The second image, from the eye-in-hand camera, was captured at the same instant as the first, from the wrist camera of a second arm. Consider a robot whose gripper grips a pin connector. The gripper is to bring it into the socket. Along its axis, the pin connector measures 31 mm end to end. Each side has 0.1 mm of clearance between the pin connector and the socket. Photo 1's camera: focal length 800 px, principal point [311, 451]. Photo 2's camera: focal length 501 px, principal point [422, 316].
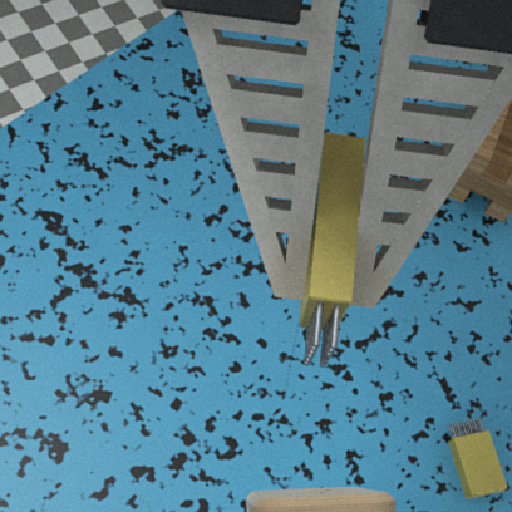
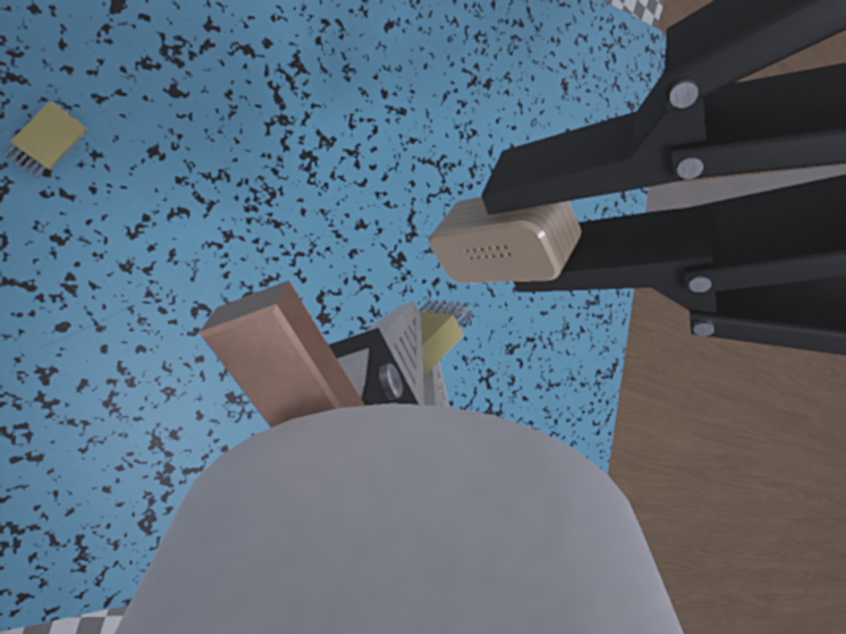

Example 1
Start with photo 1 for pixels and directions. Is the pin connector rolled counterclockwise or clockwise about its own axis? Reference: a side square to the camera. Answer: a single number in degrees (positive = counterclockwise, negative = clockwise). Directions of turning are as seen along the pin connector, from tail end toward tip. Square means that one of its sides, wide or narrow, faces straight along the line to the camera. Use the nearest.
6

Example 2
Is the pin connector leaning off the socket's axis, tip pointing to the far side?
No

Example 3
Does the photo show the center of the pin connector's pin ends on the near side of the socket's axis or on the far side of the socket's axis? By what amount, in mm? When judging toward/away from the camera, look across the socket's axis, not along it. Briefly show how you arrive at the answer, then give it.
Photo 1: tip at [319, 356], socket at [324, 491]
Photo 2: tip at [450, 305], socket at [486, 252]
Let g be the gap along the axis, d the offset away from photo 1's camera, and s the offset to the right in photo 1
s ≈ 0.0 mm
In photo 1 it looks 20.3 mm out along the axis: 1.0 g + 0.03 d = 20.3
In photo 2 it looks 0.0 mm across the axis (right is positive): -0.72 d - 0.7 s = 0.0
Solving: g = 20.3 mm, d = 0.0 mm
Answer: 0.0 mm

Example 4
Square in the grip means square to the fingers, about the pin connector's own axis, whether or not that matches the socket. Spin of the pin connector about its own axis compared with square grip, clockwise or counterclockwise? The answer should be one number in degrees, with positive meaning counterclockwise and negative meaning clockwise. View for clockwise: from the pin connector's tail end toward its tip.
3
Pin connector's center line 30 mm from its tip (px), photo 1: [336, 168]
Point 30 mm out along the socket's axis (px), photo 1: [317, 293]
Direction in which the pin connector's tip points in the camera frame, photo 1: [-0.09, 0.99, -0.12]
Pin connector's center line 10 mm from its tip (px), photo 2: [425, 330]
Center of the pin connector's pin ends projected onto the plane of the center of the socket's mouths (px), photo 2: [486, 252]
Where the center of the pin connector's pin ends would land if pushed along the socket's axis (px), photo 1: [324, 491]
